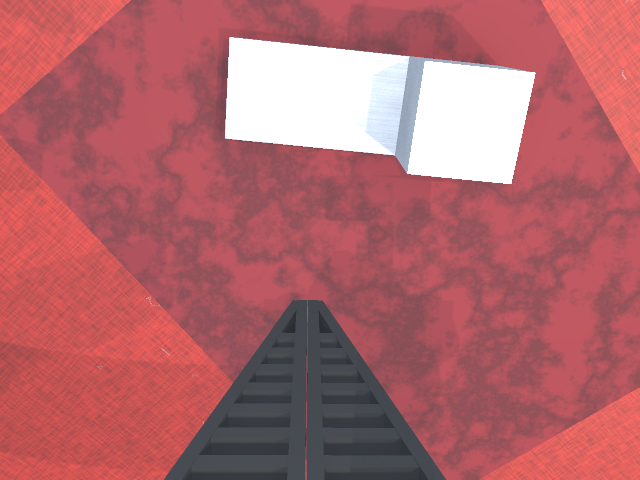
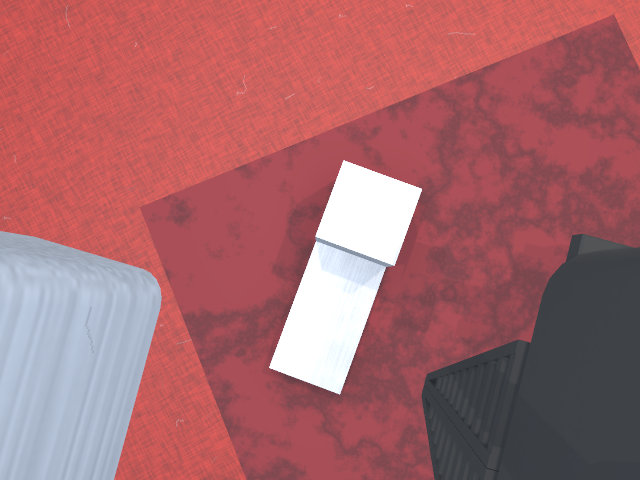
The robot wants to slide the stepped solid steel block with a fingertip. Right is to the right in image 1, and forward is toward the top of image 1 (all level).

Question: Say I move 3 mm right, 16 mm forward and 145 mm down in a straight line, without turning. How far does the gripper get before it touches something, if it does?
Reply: All the way
